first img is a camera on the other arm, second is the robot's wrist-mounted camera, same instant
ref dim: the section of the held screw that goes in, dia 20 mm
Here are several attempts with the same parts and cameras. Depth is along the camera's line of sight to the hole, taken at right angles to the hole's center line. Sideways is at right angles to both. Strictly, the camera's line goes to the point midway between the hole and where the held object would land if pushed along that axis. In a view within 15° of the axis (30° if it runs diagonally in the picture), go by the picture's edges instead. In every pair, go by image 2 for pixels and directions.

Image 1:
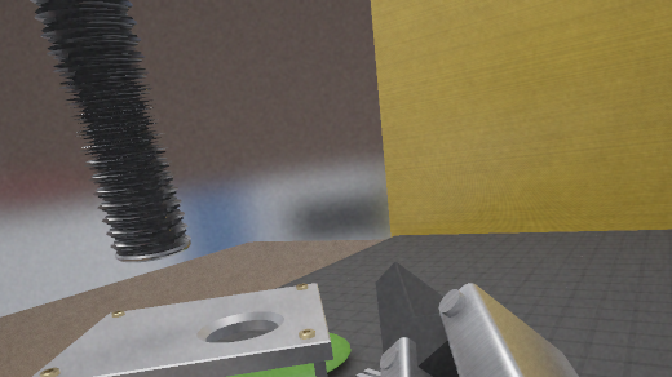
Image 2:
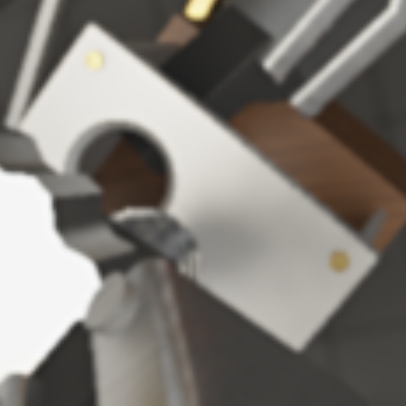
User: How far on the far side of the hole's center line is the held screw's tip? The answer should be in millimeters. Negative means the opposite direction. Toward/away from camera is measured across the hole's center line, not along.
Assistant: -7

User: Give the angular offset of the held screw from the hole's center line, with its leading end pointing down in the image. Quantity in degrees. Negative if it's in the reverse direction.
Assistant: 3

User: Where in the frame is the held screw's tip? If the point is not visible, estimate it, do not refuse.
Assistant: (150, 263)

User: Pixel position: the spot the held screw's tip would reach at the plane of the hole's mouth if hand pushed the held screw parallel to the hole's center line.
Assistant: (183, 241)

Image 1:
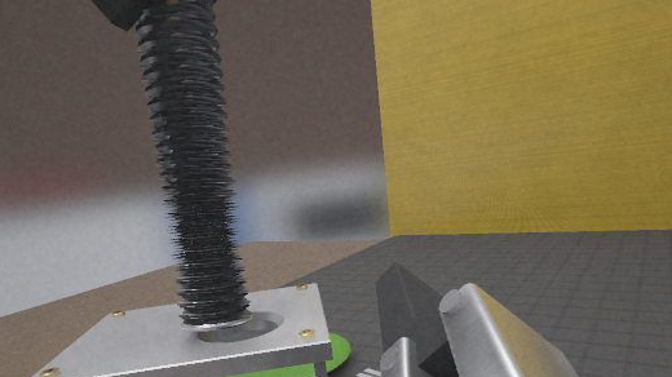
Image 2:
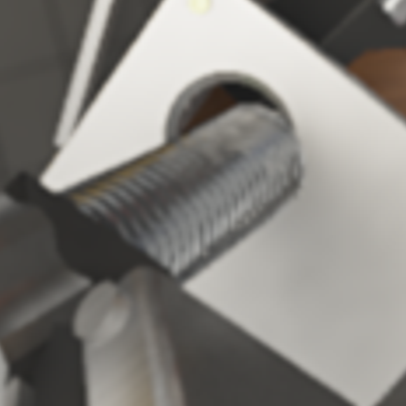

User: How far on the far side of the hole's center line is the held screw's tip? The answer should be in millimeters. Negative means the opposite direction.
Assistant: -3

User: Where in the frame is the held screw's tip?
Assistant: (254, 162)

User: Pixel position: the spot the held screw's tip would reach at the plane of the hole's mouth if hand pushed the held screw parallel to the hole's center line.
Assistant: (257, 160)
